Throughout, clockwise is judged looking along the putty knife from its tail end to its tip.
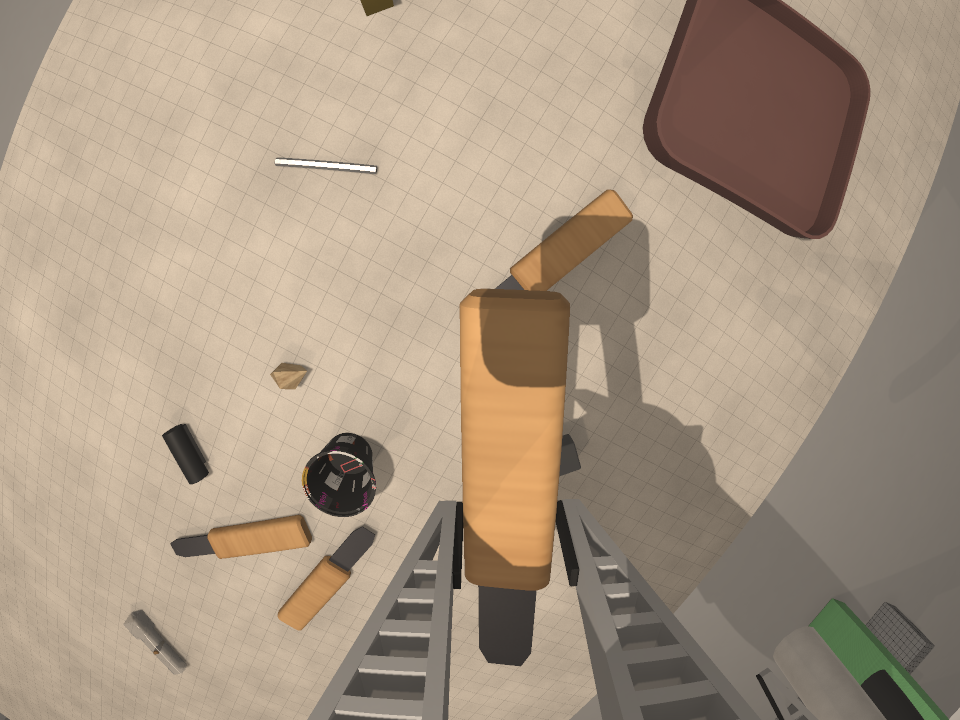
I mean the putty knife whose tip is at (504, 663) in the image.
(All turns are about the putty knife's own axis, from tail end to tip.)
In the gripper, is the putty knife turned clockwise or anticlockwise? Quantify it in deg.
10° clockwise

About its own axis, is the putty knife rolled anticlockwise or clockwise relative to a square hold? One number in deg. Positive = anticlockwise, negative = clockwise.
-10
